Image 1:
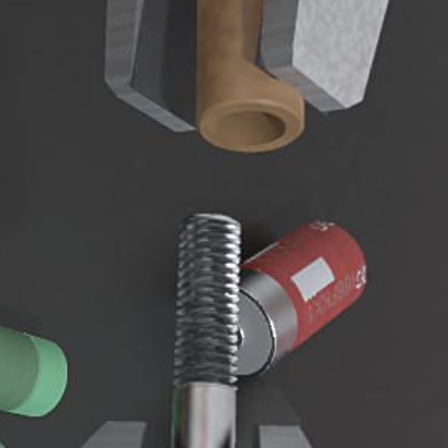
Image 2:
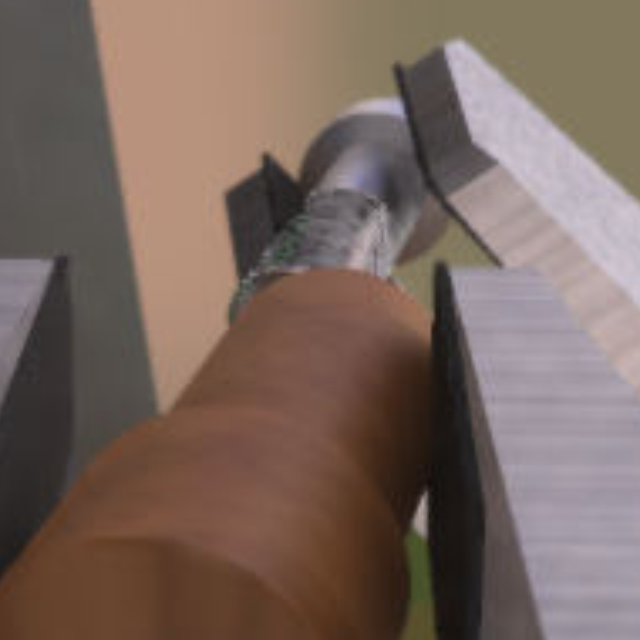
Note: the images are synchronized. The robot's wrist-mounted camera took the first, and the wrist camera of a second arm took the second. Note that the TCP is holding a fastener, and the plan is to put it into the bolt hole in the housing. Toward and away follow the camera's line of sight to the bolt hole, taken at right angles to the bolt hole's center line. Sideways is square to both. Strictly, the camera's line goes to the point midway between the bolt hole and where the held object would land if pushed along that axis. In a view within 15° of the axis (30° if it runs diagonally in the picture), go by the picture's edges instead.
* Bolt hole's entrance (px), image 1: [250, 128]
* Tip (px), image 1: [210, 224]
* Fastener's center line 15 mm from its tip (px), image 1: [206, 338]
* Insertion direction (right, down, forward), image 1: [0.00, -0.98, 0.18]
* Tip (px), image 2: [287, 327]
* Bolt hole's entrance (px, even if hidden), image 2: [339, 380]
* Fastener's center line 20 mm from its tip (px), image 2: [340, 246]
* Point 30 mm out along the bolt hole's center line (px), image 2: [417, 235]
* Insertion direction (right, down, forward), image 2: [-0.18, 0.30, -0.94]
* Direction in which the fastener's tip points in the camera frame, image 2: [-0.17, 0.28, -0.95]
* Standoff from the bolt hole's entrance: 12 mm
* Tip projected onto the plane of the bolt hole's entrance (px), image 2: [245, 392]
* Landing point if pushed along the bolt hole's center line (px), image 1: [210, 136]

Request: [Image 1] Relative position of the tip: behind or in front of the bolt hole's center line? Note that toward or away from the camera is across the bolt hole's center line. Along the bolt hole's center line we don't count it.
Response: Behind

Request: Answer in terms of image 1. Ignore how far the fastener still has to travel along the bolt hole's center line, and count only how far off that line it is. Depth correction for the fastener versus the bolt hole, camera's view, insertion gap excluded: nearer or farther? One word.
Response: nearer

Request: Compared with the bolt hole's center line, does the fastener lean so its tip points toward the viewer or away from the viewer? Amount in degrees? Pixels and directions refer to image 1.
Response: 1° away

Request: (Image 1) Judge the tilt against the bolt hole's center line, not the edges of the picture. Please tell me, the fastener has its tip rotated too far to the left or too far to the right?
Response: Too far to the right.

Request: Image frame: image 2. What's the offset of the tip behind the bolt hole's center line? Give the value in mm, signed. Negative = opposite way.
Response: +4

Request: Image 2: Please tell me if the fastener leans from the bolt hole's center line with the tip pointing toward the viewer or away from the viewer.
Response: Toward

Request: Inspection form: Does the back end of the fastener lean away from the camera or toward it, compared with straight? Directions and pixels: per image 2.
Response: The back end leans 2° away from the camera.
